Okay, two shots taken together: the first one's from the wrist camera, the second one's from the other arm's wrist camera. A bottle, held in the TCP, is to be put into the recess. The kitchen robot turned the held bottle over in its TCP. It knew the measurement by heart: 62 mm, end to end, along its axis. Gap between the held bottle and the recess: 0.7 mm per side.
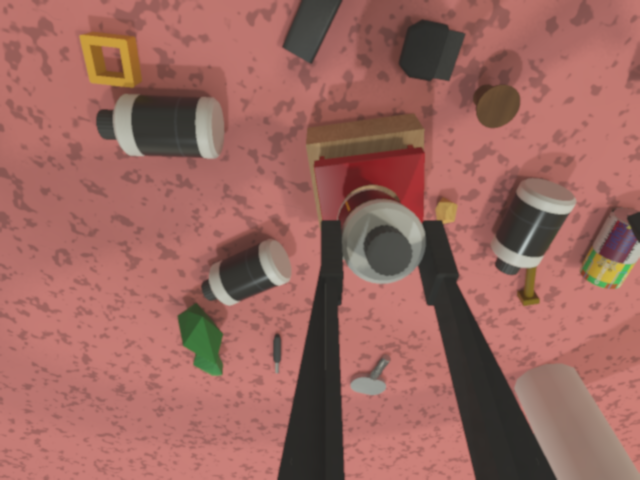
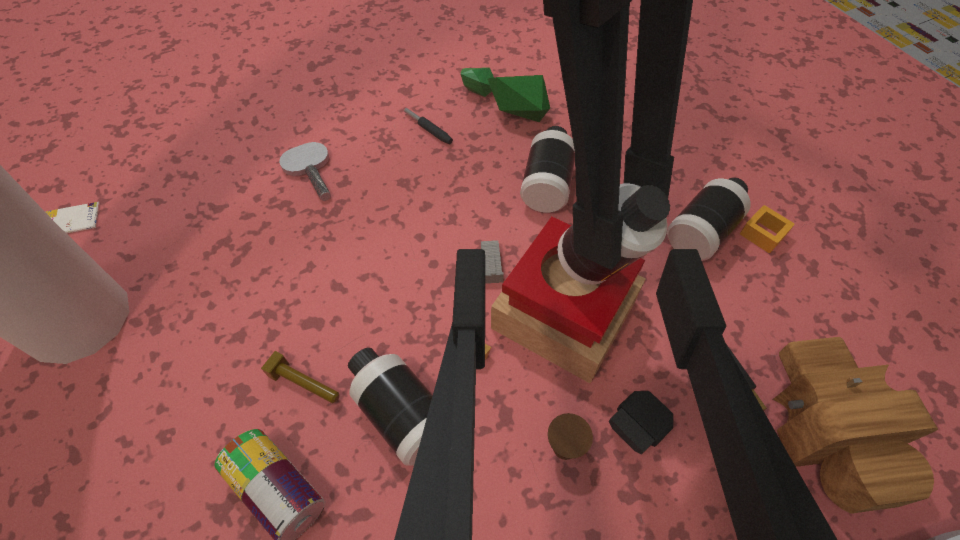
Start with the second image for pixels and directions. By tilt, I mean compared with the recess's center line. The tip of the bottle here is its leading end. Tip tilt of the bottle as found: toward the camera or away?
As found, the tip is tilted 8° away from the camera.
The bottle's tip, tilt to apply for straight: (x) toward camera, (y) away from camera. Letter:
x
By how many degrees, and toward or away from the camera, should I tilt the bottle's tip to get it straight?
8 degrees, toward the camera.
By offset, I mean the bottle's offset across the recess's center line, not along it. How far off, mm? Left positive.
-4.7 mm
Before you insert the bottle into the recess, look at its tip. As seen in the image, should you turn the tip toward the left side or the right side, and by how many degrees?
The right side, 20 degrees
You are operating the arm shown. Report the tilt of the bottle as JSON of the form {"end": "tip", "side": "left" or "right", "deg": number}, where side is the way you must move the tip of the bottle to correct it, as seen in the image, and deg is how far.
{"end": "tip", "side": "right", "deg": 20}
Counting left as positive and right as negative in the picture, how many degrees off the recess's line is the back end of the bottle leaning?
-20°
